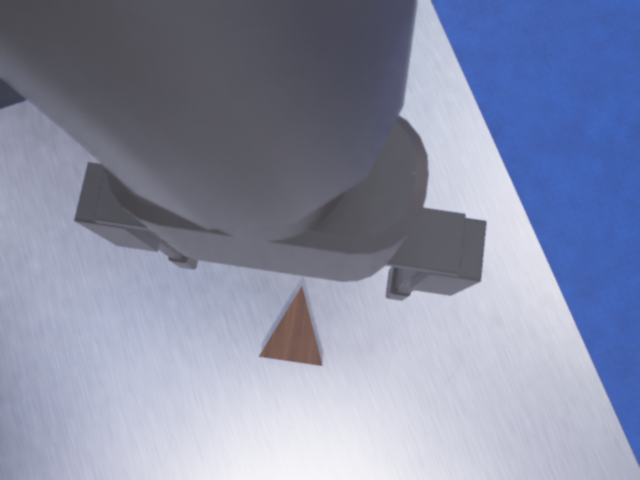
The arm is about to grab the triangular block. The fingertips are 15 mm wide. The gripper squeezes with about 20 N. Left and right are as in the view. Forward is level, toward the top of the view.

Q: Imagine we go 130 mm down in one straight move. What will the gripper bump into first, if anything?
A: The table
